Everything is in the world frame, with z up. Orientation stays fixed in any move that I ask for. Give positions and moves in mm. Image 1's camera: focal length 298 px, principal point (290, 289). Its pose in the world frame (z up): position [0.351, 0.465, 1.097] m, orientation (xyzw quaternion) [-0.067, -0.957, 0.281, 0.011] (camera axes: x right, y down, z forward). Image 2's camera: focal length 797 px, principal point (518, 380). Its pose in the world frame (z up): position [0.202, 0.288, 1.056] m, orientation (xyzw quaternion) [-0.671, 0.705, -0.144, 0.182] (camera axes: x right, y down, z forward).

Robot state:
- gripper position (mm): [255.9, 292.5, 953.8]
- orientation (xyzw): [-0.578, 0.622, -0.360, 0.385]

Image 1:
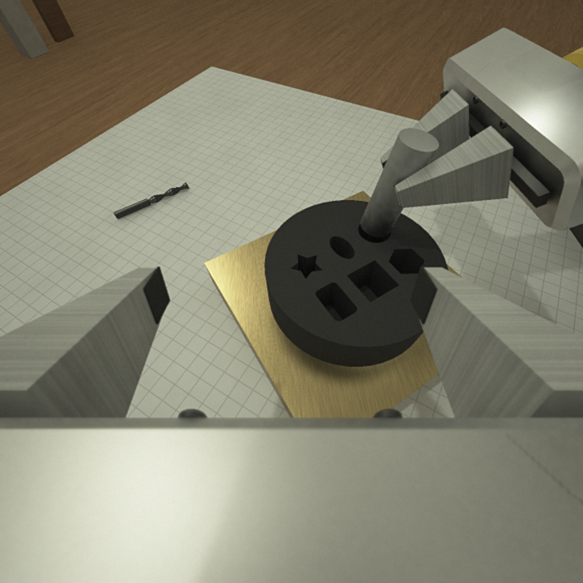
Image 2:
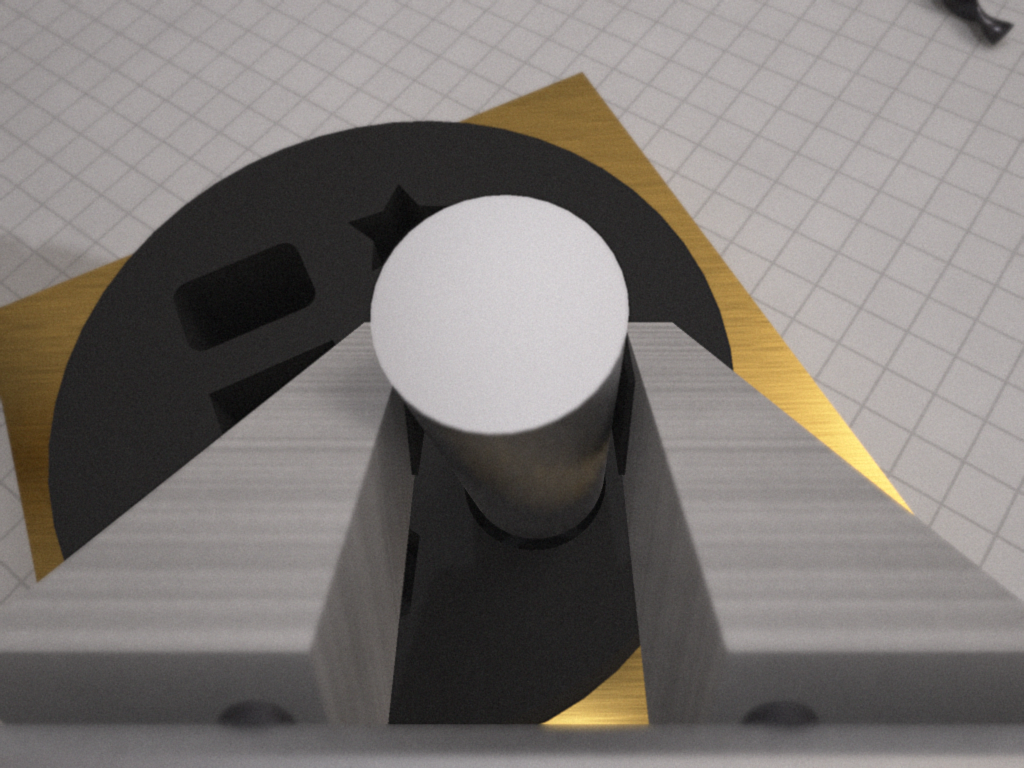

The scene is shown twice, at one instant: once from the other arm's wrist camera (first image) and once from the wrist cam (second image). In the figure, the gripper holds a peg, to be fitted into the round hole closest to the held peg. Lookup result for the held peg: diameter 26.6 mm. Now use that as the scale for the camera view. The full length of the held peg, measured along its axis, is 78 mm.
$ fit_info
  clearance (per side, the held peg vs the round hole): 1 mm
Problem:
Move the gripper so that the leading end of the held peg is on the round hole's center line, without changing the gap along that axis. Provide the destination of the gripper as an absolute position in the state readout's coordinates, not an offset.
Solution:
[255.7, 293.0, 953.8]

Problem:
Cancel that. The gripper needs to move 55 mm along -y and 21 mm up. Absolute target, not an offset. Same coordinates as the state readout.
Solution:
[255.9, 237.5, 974.8]

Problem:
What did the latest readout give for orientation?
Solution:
[-0.578, 0.622, -0.360, 0.385]
